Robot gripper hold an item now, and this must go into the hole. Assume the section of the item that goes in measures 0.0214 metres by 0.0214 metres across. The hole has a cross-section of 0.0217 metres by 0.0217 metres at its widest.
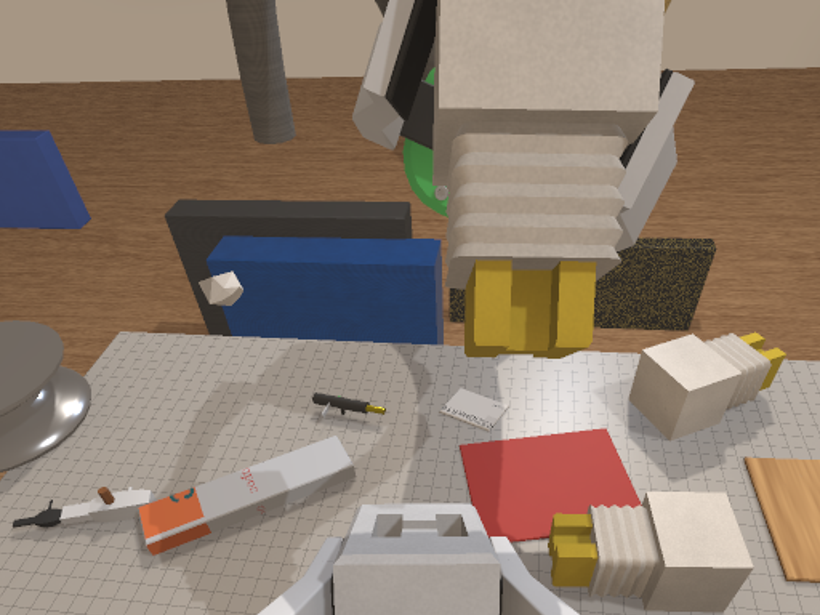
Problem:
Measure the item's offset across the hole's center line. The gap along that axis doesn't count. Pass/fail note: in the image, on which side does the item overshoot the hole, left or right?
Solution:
Right
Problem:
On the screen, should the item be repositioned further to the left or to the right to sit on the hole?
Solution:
It should be repositioned further to the left.
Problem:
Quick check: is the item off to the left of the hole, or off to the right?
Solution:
It's off to the right.
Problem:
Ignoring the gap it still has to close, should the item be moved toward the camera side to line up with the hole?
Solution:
No
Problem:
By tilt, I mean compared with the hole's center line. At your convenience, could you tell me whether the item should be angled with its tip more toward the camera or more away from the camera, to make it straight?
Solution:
Away
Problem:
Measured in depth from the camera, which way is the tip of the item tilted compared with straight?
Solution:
Toward the camera
